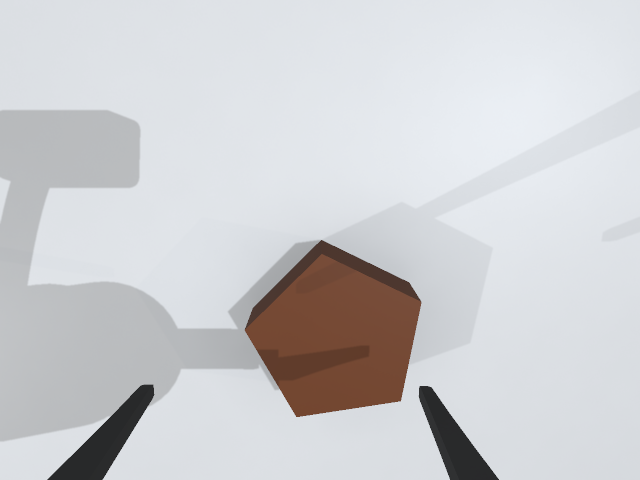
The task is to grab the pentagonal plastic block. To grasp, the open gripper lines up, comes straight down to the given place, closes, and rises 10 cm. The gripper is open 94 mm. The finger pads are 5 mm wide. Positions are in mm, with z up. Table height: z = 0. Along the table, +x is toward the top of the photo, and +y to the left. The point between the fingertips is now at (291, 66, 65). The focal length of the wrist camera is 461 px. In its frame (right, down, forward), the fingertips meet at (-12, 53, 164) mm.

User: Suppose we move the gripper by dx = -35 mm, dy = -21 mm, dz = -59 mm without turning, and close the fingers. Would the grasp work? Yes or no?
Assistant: No

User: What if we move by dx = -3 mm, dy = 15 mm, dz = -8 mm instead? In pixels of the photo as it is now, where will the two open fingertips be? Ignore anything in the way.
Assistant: (121, 386) and (374, 387)

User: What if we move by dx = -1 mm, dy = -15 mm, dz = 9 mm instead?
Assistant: (188, 405) and (467, 407)

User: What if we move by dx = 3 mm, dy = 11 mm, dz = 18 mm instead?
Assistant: (97, 411) and (397, 413)

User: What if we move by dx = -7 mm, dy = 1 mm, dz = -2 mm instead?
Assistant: (153, 403) and (413, 404)
